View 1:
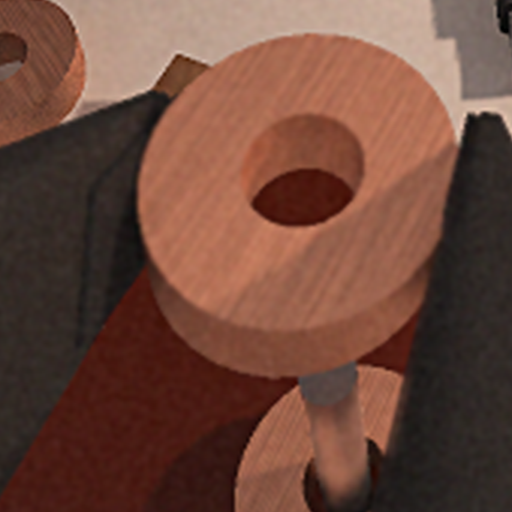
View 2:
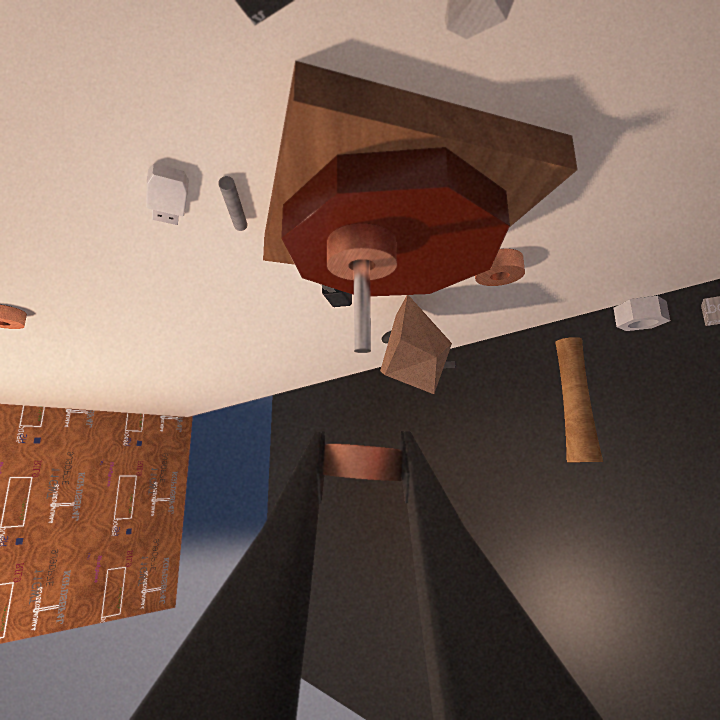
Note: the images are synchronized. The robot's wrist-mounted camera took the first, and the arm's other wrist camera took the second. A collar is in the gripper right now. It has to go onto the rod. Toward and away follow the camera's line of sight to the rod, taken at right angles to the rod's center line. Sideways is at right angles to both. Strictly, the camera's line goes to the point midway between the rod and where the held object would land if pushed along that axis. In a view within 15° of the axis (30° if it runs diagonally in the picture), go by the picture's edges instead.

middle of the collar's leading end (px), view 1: [302, 222]
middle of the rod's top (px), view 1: [328, 374]
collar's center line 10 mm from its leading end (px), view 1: [303, 174]
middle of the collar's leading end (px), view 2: [364, 447]
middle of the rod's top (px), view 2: [362, 350]
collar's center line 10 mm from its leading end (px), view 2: [362, 474]
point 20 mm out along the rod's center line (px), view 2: [363, 399]
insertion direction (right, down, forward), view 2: [-0.01, -0.97, 0.25]
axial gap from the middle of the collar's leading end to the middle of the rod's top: 38 mm
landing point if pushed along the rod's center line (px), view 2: [363, 351]
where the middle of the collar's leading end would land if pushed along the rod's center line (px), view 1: [327, 368]
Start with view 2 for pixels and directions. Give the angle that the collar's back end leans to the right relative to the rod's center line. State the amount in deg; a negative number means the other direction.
-5
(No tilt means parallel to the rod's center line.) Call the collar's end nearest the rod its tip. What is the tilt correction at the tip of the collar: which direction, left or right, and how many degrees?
Left, 5°
